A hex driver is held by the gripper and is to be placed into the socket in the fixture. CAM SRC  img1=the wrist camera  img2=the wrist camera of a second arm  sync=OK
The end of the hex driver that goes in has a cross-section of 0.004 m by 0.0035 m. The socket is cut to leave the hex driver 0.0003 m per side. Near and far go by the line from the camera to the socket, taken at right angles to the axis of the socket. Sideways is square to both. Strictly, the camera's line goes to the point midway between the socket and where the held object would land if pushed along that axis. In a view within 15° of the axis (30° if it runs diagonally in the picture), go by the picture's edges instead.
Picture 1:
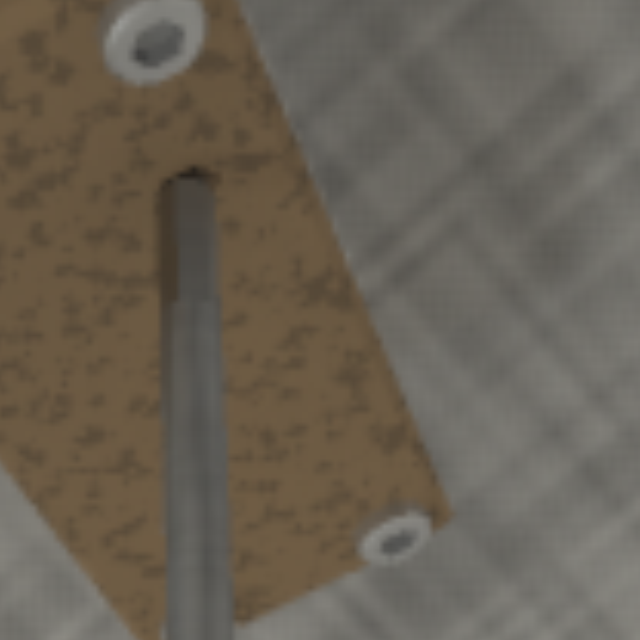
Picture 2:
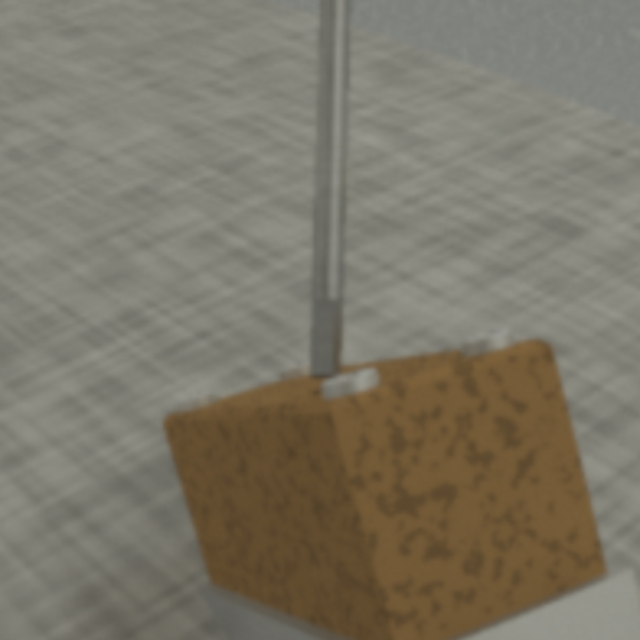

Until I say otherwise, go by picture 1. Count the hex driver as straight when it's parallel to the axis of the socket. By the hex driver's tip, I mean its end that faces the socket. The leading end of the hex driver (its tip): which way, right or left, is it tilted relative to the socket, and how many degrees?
Right, 18°
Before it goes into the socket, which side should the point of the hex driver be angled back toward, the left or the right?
It should be angled back toward the left.
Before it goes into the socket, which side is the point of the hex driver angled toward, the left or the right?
It's angled toward the right.
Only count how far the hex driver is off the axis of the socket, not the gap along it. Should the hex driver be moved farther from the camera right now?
Yes
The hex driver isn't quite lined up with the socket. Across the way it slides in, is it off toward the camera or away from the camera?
toward
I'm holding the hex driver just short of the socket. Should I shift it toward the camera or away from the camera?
I should shift it away from the camera.
